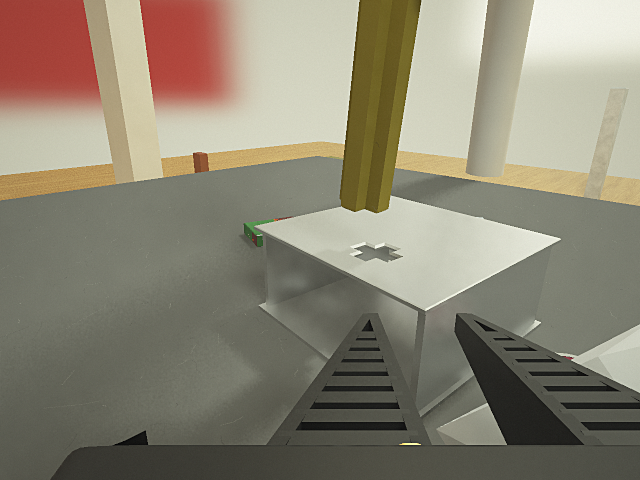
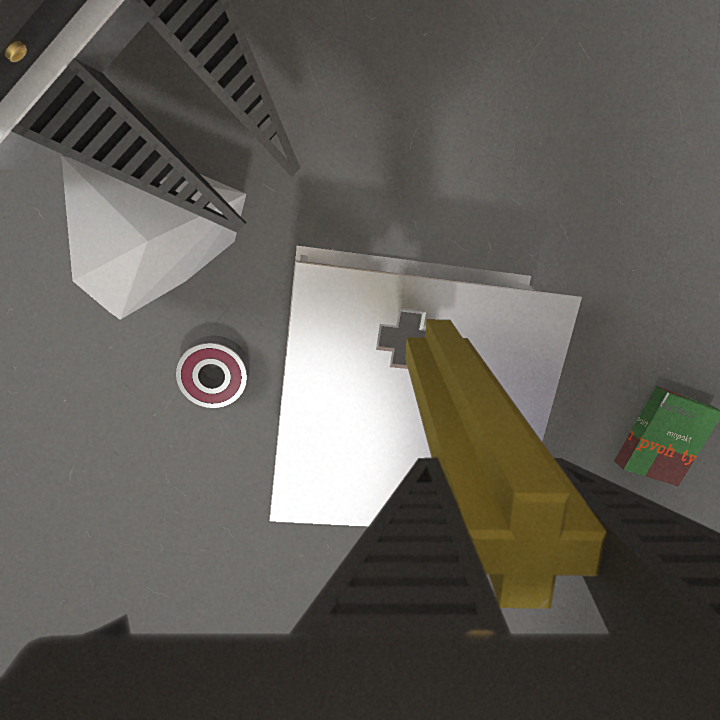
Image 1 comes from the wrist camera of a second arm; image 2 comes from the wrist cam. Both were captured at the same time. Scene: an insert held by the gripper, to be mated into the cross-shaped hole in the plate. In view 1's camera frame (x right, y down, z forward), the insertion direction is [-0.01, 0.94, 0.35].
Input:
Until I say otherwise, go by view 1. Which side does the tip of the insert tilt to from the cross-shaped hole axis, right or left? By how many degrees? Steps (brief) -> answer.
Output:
Tip at [363, 205]
50 mm back along its center line: [380, 73]
If it were straight, that would be at [369, 73]
The difference has a component of 10.9 px right
At about 2.8 px/mm, that's 10.9 / 2.8 = 3.9 mm
Its back end leans asin(3.9 / 50) = 4° that way, so its tip points left
Answer: left, 4°
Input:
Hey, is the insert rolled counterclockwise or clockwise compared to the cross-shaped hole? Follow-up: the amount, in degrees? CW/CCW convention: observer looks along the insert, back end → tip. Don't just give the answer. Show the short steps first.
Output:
Across its tip, its midline runs from [346, 199] to [380, 212]
Matched to the cross-shaped hole, that would run from [348, 199] to [379, 212]
So it's rolled about 7° counterclockwise
Answer: counterclockwise, 7°
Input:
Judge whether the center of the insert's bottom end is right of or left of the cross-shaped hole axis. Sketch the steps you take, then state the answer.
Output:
Tip at [363, 205], cross-shaped hole at [375, 251]
Gap along the axis ≈ 19.6 mm
Pushed straight in, it lands at [361, 249]
Its miss has a component of 14.7 px left
Scale that way ≈ 2.37 px/mm
Offset = 14.7 / 2.37 = 6.2 mm
Answer: left
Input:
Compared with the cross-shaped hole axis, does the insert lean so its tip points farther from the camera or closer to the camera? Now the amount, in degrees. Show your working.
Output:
If it were straight, the insert would be seen about 75° from end-on
It's seen about 71° from end-on
Its back end leans 75 - 71 = 4° closer to the camera, so its tip points farther from the camera
Answer: farther, 4°
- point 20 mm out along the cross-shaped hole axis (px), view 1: [378, 205]
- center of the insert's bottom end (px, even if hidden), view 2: [436, 348]
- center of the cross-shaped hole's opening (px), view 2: [407, 340]
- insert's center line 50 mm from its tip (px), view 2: [465, 410]
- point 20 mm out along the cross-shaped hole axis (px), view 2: [419, 357]
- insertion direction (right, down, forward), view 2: [-0.10, -0.32, 0.94]
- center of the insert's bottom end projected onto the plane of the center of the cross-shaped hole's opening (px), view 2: [422, 331]
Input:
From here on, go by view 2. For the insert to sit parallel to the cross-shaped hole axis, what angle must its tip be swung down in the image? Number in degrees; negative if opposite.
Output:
-1
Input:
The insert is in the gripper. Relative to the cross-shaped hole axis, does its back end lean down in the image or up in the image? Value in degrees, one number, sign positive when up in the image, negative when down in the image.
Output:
1
